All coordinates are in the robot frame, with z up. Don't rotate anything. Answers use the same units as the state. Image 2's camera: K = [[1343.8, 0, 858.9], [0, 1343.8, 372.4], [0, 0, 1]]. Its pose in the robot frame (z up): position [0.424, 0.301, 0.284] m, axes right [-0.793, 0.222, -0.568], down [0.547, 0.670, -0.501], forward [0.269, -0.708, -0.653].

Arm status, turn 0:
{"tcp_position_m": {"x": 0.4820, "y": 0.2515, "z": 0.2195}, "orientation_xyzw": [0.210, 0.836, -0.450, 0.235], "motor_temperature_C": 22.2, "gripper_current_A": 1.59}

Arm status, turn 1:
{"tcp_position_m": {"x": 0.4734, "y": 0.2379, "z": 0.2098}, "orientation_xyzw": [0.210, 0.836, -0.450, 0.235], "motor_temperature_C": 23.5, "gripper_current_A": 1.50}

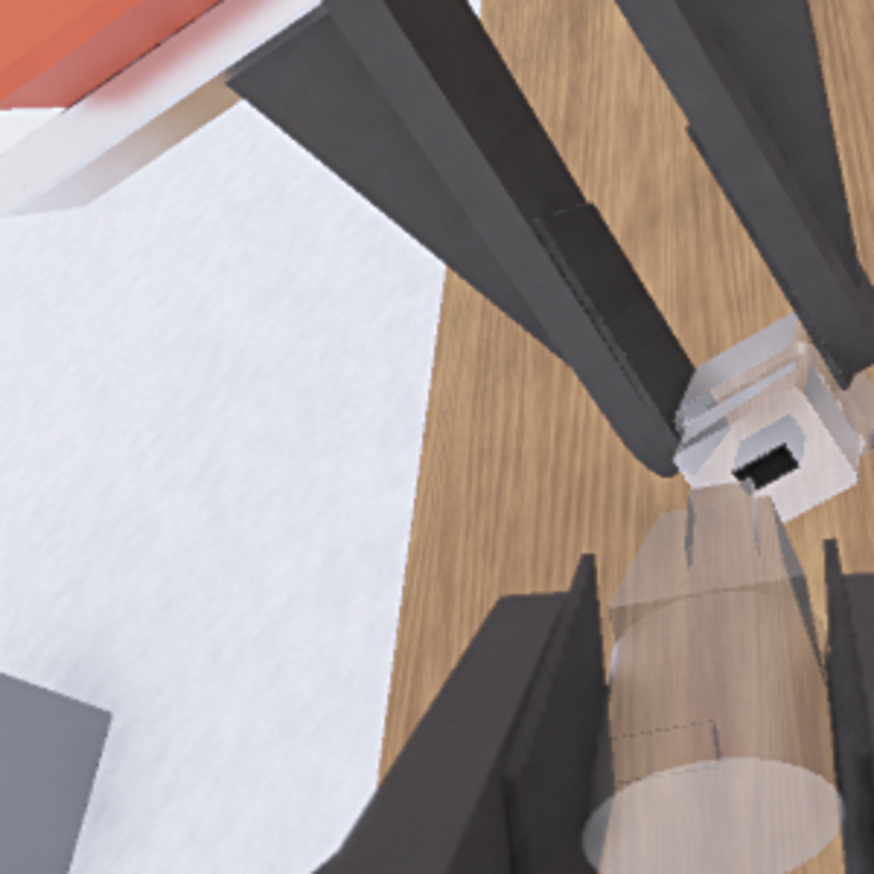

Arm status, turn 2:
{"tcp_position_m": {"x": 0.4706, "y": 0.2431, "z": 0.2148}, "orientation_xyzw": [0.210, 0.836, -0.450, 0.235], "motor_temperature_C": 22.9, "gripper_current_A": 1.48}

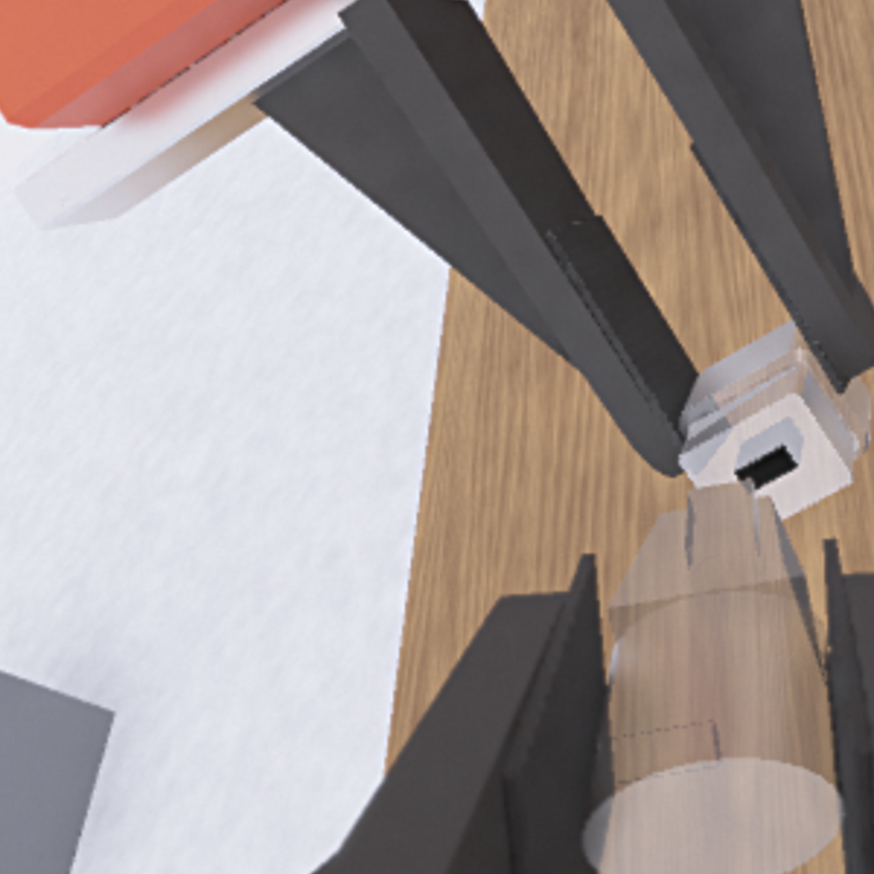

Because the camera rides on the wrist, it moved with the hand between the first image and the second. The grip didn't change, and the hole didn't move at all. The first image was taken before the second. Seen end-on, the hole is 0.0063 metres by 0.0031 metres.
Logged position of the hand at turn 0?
{"x": 0.4820, "y": 0.2515, "z": 0.2195}
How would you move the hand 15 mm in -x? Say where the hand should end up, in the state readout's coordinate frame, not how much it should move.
{"x": 0.4556, "y": 0.2431, "z": 0.2148}
